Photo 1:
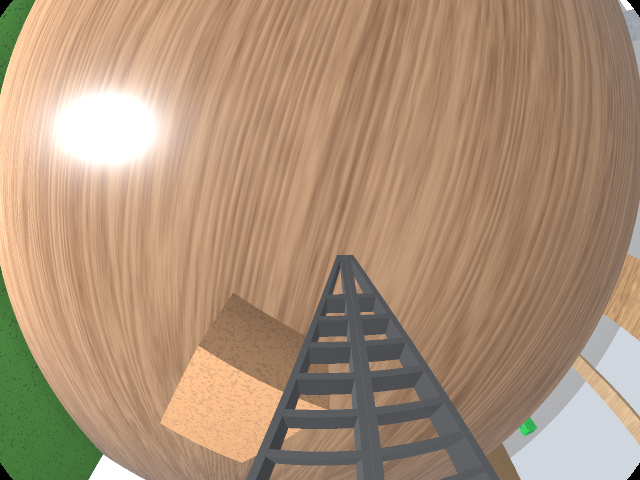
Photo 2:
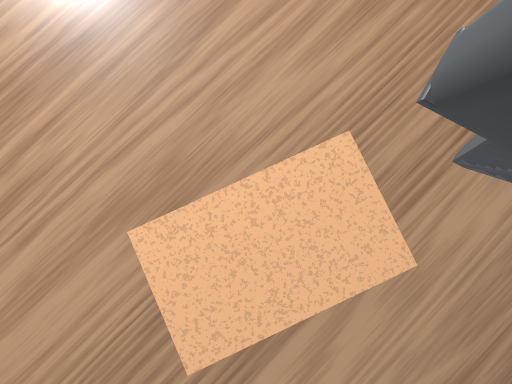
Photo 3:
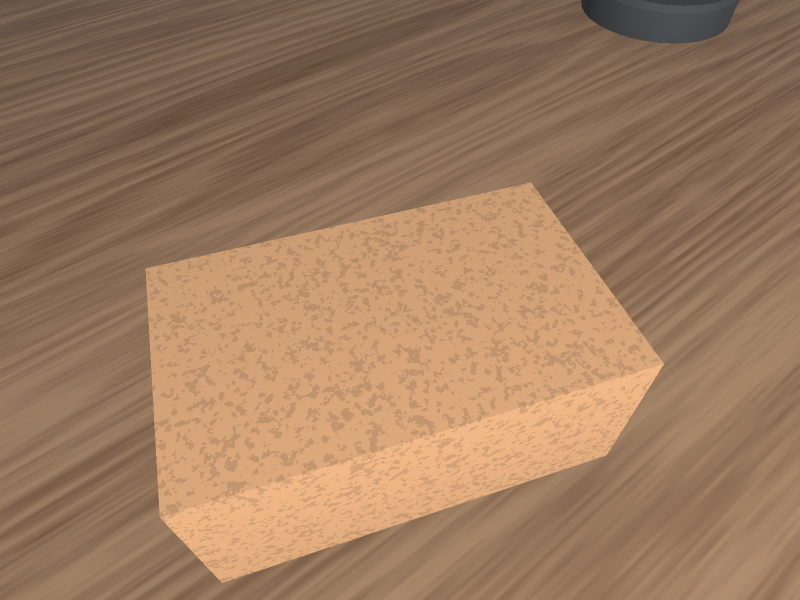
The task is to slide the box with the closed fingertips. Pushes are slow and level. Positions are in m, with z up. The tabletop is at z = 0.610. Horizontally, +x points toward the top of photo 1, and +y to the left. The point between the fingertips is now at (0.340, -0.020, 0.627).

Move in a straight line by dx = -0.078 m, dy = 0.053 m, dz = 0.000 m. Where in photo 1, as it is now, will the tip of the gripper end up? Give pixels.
(253, 372)

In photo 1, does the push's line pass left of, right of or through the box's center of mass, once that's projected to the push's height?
Through it

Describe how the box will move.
It slides along with almost no turn.
